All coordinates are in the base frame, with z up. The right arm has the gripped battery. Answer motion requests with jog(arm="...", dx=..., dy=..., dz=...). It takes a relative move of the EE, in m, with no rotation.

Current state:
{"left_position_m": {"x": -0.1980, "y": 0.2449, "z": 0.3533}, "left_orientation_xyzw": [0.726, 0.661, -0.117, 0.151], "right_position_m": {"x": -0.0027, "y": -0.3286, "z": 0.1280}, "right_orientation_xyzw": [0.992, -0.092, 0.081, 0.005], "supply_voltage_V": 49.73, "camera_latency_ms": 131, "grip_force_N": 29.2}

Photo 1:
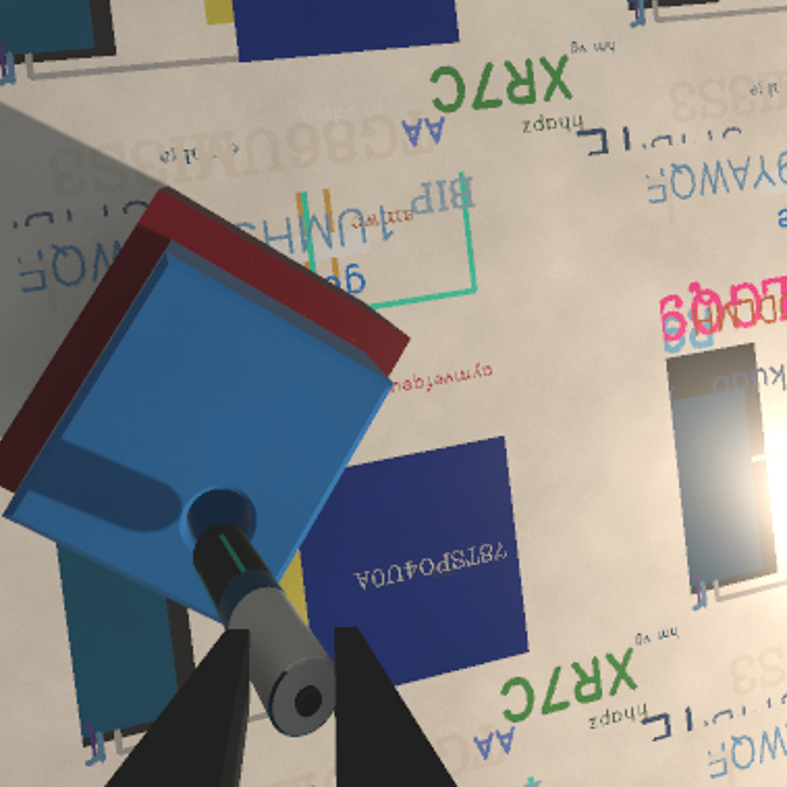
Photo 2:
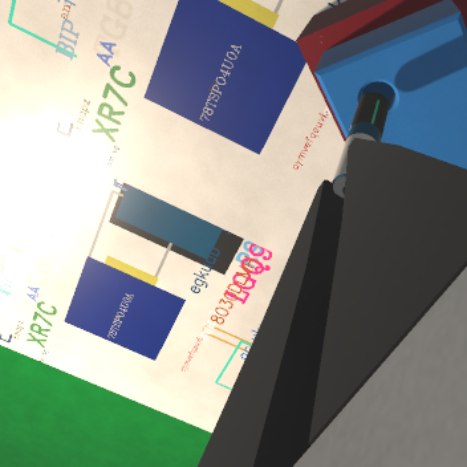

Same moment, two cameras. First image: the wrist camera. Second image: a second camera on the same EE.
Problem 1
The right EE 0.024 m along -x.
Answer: jog(arm="right", dx=-0.0240, dy=0.0000, dz=0.0000)
